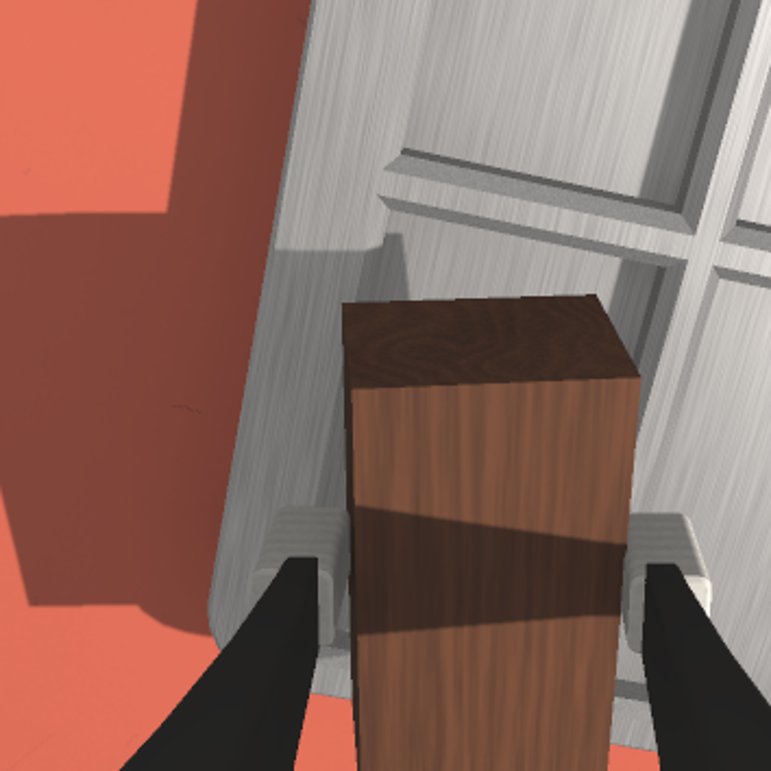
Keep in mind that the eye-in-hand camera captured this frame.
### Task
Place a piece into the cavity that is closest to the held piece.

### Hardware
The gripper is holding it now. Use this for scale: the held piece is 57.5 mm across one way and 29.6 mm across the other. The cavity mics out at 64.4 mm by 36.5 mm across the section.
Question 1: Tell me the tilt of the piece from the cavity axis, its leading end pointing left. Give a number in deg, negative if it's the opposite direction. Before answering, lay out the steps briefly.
Leading end at [465, 510]
20 mm back along its center line: [488, 605]
If it were straight, that would be at [469, 588]
The difference has a component of 17.5 px right
At about 8.97 px/mm, that's 17.5 / 8.97 = 2.0 mm
Its back end leans asin(2.0 / 20) = 6° that way, so its leading end points left
So: 6
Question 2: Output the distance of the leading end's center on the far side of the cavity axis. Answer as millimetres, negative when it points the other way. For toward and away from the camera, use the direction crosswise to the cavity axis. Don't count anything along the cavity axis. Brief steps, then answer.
Leading end at [465, 510], cavity at [475, 470]
Gap along the axis ≈ 13.8 mm
Pushed straight in, it lands at [463, 465]
Its miss has a component of 5.7 px toward the camera
Scale that way ≈ 6.79 px/mm
Offset = 5.7 / 6.79 = 0.8 mm
So: -0.8
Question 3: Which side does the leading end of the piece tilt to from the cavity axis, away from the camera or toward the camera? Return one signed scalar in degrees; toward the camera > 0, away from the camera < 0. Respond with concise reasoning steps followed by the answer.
If it were straight, the piece would be seen about 26° from end-on
It's seen about 33° from end-on
Its back end leans 33 - 26 = 7° away from the camera, so its leading end points toward the camera
So: 7
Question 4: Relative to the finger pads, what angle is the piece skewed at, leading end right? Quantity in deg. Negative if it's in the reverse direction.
-9
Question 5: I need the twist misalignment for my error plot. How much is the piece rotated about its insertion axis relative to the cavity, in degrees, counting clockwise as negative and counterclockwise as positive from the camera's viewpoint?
12°
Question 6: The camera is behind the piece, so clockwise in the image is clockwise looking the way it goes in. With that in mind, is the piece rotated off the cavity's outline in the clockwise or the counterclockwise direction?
It's rotated off in the counterclockwise direction.
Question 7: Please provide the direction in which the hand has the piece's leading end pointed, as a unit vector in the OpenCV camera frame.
[-0.13, -0.45, 0.88]
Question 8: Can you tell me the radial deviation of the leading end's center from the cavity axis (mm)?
1.8 mm
